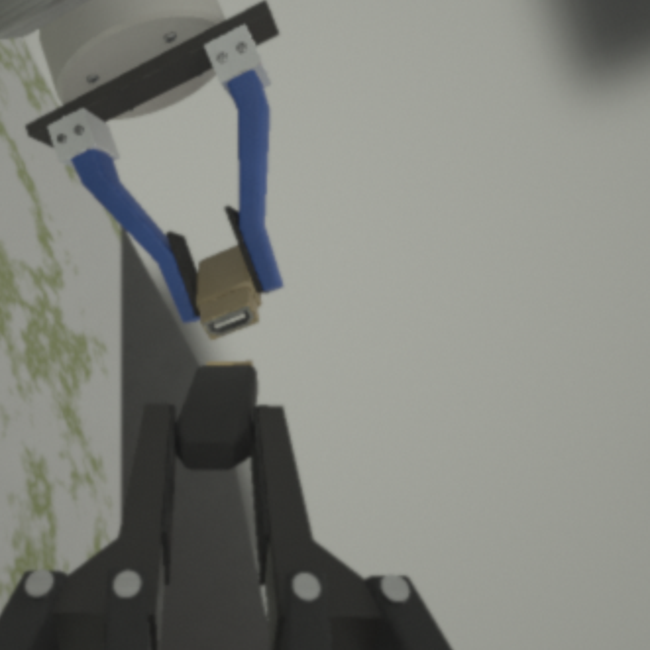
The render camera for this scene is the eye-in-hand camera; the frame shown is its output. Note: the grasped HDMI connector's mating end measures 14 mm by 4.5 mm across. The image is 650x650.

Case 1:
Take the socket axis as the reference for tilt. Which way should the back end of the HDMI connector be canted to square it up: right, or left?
It should be canted right.
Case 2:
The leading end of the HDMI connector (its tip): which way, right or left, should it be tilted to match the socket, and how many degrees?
Left, 6.8°
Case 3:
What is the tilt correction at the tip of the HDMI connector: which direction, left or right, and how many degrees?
Left, 6.8°
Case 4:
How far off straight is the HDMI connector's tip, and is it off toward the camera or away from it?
17.7°, away from the camera
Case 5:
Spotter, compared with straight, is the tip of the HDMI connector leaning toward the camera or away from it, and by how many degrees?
Away from the camera, 17.7°
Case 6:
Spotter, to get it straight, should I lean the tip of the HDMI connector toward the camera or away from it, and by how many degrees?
Toward the camera, 17.7°
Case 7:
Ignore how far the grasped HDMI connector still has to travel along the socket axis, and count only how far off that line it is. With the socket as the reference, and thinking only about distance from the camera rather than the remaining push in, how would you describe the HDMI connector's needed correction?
Further from the camera
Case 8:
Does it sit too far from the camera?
No.
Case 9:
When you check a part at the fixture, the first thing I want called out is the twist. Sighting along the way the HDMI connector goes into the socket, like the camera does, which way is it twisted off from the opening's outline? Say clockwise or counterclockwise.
clockwise
